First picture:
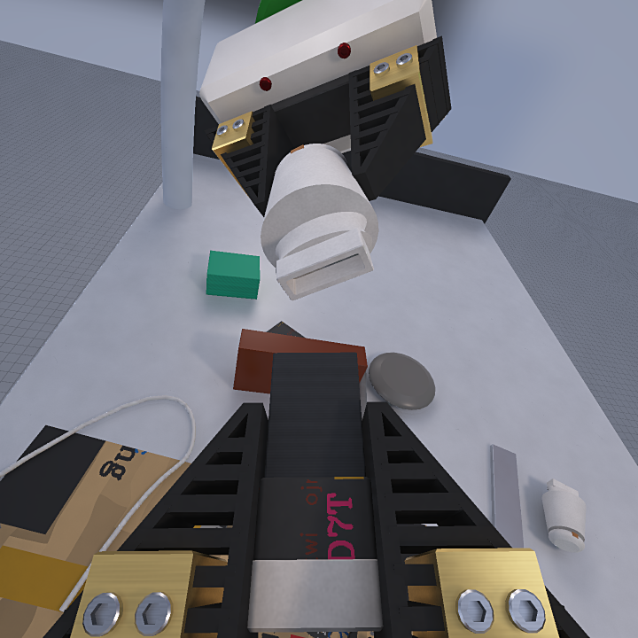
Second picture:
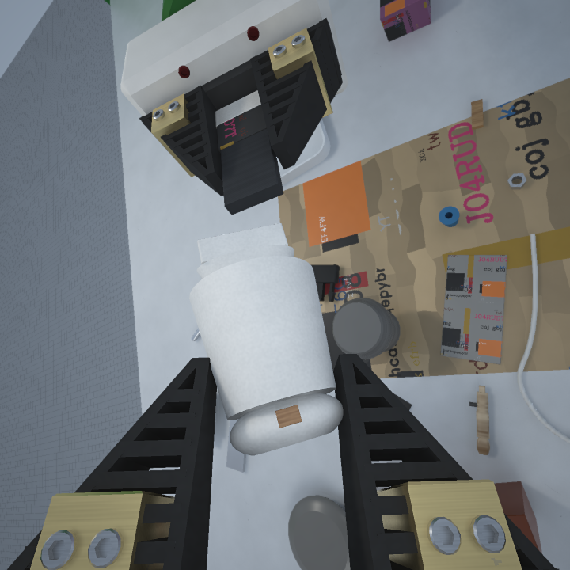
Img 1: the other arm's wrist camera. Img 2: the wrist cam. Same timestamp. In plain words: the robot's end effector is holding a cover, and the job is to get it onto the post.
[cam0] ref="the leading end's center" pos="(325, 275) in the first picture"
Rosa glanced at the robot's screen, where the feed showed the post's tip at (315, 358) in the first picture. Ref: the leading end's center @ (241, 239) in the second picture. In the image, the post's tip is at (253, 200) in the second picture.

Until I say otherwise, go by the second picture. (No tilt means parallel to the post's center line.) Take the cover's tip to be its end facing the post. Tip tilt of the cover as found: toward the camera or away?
As found, the tip is tilted 5° toward the camera.

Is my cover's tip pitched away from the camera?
No.

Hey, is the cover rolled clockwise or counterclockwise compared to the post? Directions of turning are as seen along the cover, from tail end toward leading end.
clockwise

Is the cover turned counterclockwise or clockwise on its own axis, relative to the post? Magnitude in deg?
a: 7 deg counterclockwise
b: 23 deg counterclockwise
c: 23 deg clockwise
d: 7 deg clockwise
c

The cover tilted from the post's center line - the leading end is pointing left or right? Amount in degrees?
left, 7 deg

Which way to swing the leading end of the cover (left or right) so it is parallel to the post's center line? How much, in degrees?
right, 7 deg

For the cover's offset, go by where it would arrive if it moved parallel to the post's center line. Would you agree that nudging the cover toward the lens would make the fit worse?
Yes

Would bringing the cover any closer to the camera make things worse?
Yes

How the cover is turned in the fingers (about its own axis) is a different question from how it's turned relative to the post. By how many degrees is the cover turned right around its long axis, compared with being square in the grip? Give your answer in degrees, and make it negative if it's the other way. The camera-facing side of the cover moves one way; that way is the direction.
1
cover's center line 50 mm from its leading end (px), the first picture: (312, 187)
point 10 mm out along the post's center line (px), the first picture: (315, 327)
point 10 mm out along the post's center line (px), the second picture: (256, 220)
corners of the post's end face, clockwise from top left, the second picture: (223, 206), (278, 183), (284, 193), (231, 215)
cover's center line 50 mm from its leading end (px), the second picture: (280, 394)
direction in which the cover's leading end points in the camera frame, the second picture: [-0.26, -0.88, 0.40]
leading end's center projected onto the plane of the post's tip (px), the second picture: (236, 189)
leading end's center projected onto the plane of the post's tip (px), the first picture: (326, 342)

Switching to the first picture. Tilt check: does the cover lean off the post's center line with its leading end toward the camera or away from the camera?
toward

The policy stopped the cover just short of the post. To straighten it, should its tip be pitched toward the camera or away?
Its tip should be pitched away from the camera.

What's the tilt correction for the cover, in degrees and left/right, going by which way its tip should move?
5° left

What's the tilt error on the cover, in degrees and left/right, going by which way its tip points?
5° right

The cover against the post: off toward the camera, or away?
toward the camera
